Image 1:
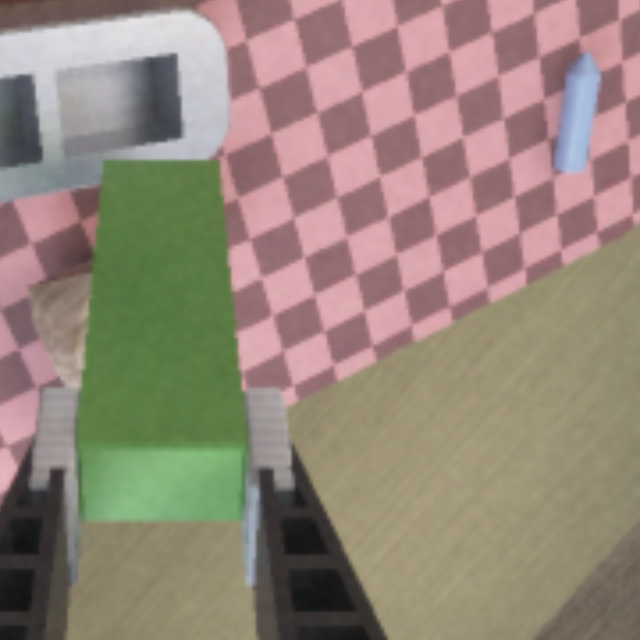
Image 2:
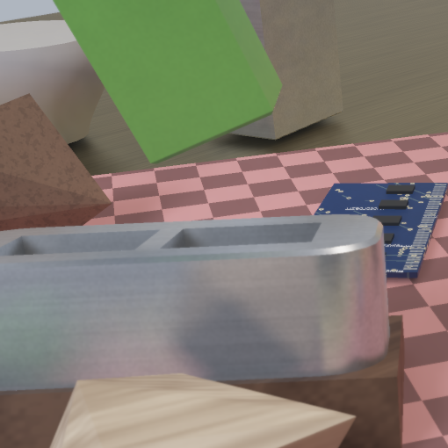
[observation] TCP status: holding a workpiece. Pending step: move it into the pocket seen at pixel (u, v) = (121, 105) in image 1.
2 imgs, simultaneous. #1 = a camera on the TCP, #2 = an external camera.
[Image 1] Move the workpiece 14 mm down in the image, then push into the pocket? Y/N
No. That move goes the wrong way. Swing the workpiece's back end 19° right and 14° up in the image, pivoting on its tip. Twist it 2° counterclockwise, as seen from its back end. Move the workpiece 14 mm up in the image. Then push it straight in.
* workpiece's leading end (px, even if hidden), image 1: (161, 189)
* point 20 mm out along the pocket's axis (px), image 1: (151, 122)
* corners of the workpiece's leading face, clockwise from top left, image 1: (107, 160), (215, 160), (214, 217), (108, 217)
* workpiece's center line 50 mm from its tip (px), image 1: (161, 336)
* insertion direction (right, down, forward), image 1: [-0.34, -0.25, 0.91]
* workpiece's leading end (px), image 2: (220, 126)
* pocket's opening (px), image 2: (244, 235)
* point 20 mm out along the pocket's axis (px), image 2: (233, 130)
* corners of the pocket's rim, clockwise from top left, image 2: (159, 248), (183, 228), (321, 222), (311, 242)
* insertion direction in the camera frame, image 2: [0.04, 0.96, 0.29]
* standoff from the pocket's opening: 22 mm
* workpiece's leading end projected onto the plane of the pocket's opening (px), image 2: (233, 249)
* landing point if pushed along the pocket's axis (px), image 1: (127, 165)
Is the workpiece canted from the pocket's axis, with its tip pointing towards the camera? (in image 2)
no
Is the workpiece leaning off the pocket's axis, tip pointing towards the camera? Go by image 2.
no
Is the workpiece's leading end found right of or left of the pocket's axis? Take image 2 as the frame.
left
